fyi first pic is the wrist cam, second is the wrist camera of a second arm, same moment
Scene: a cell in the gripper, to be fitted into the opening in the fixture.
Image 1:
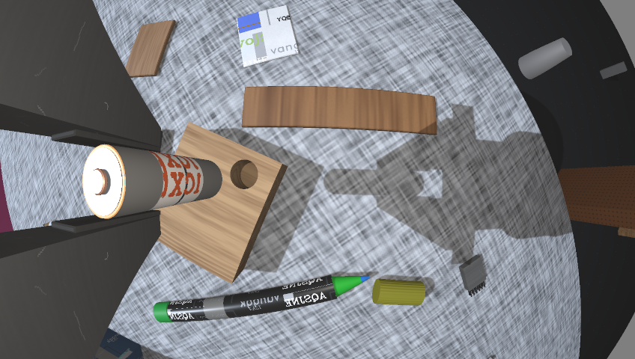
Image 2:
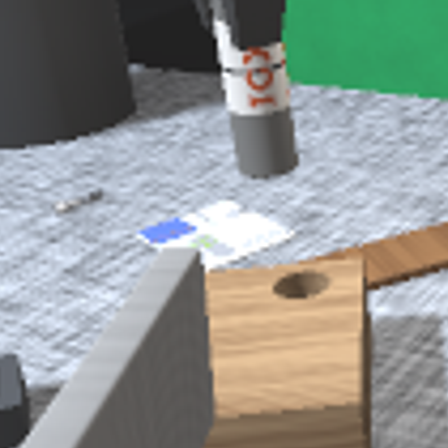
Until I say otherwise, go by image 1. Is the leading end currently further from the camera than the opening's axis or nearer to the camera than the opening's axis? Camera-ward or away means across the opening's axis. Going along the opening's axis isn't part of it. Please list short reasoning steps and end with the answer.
Image 1: leading end at (205, 179), opening at (243, 174)
Image 2: leading end at (268, 167), opening at (302, 284)
Let g be the gap along the axis, d the offset away from image 1's camera, and s the offset downward in image 1
s ≈ 3.0 mm
In image 1 it looks 14.3 mm out along the axis: 0.29 g + 0.96 d - 0.04 s = 14.3
In image 2 it looks 28.8 mm out along the axis: 0.89 g - 0.11 d - 0.44 s = 28.8
Solving: g = 34.4 mm, d = 4.6 mm
Answer: Further
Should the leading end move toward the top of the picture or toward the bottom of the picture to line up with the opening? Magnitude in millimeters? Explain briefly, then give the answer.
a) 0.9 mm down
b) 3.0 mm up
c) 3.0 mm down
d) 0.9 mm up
Leading end at (205, 179), opening at (243, 174)
Gap along the axis ≈ 34.3 mm
Pushed straight in, it lands at (234, 179)
Its miss has a component of 6.0 px toward the bottom of the picture
Scale that way ≈ 2.02 px/mm
Offset = 6.0 / 2.02 = 3.0 mm
Answer: b
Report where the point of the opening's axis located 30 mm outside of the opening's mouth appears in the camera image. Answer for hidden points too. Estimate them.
(221, 172)
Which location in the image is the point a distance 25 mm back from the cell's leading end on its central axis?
(167, 180)
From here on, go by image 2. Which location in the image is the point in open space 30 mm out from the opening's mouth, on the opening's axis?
(286, 176)
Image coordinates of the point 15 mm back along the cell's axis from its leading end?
(260, 108)
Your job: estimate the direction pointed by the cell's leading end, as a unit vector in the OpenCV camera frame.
[0.04, 0.89, 0.44]
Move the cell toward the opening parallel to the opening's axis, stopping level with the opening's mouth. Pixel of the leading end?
(287, 294)
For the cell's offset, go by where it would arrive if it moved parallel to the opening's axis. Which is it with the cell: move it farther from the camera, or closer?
Move it farther from the camera, 4.0 mm.
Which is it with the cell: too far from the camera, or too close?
Too close to the camera, 4.0 mm.
